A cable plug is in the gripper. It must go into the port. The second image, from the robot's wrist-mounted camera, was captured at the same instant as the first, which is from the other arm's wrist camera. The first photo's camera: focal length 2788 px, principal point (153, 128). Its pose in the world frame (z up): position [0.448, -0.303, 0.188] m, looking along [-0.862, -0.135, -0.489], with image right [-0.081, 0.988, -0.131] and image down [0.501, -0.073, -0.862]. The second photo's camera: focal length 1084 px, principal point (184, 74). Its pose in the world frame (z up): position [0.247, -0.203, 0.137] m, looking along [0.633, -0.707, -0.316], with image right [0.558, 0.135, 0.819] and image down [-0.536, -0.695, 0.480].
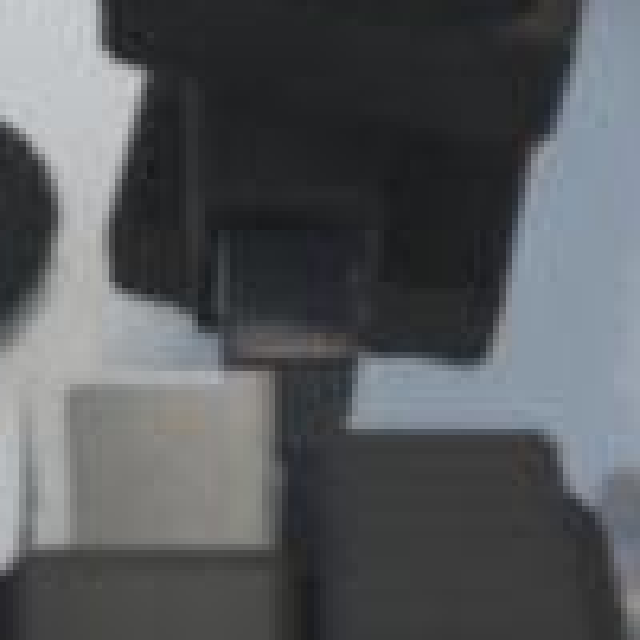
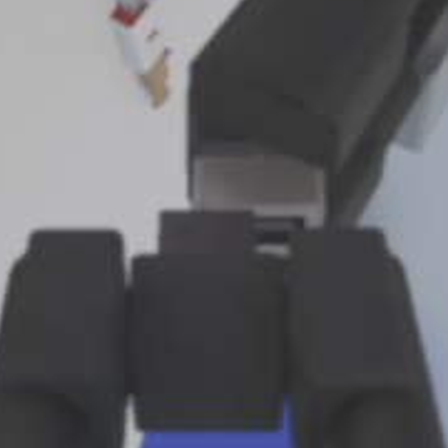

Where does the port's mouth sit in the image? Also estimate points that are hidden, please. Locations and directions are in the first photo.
(149, 435)
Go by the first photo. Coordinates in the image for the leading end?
(287, 406)
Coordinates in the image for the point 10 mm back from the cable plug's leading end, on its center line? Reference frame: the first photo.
(282, 232)
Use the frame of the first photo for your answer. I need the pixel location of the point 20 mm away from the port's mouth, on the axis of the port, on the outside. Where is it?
(147, 76)
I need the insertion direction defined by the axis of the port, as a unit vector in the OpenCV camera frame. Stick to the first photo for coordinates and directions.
[0.01, 0.90, -0.44]
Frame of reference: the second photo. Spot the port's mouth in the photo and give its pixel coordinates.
(258, 231)
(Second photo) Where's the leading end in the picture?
(206, 224)
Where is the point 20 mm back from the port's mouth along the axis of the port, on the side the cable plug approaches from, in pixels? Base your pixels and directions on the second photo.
(265, 360)
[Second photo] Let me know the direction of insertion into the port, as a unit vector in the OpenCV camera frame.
[0.01, -0.71, 0.70]
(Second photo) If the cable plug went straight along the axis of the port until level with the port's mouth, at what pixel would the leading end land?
(206, 198)
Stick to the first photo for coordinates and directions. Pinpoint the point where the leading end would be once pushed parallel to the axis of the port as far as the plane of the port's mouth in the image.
(289, 483)
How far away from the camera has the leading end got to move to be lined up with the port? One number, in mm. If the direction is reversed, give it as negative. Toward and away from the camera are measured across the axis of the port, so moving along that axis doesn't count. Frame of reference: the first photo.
-7
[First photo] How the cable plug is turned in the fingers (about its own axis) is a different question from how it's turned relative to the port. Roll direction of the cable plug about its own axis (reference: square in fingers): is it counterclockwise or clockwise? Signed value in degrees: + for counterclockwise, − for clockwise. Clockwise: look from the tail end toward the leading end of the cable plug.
0
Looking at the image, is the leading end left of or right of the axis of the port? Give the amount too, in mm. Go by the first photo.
Right, 7 mm
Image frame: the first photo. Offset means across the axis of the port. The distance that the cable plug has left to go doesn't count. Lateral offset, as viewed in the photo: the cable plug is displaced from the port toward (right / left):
Right
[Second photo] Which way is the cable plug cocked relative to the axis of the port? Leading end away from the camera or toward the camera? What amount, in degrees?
0 deg
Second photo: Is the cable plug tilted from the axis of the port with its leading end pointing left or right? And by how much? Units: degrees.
0 deg
